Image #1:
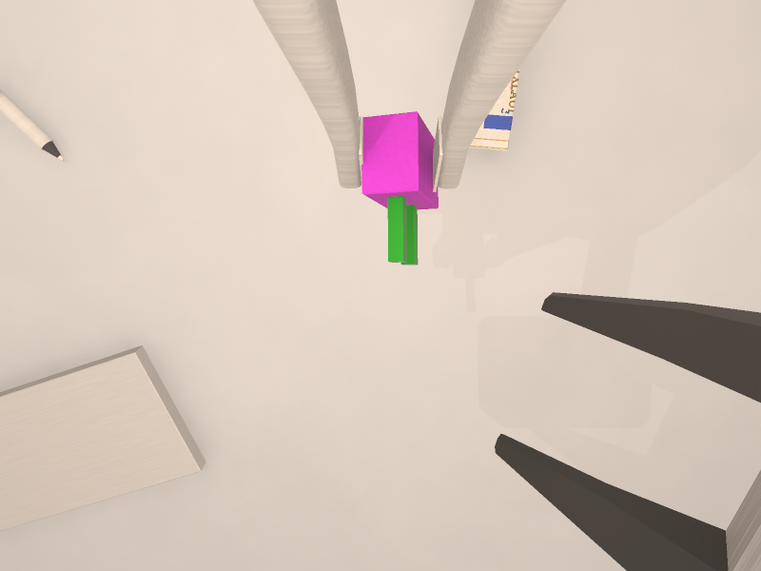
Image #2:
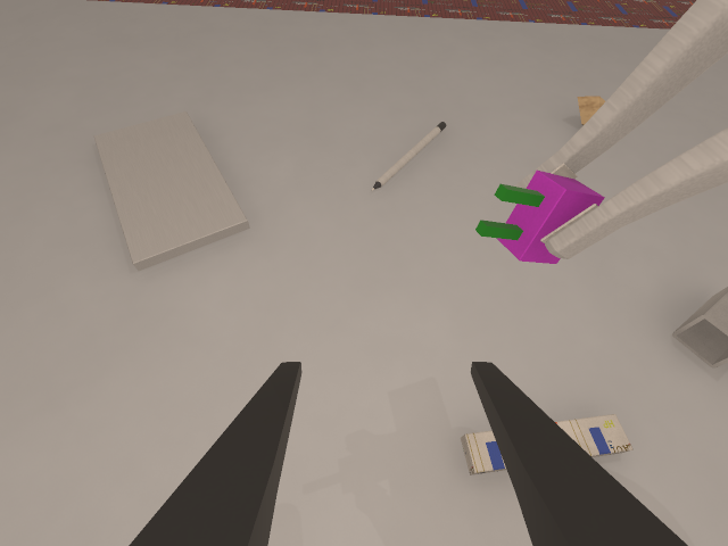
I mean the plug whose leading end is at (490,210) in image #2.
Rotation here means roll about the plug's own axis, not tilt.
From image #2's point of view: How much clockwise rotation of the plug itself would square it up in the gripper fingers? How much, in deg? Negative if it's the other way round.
16

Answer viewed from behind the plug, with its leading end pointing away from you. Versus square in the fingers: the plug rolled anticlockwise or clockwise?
clockwise

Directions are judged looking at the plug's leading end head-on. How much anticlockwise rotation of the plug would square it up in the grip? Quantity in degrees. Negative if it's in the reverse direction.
-16

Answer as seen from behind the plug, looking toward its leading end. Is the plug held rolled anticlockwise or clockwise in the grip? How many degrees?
16 deg clockwise
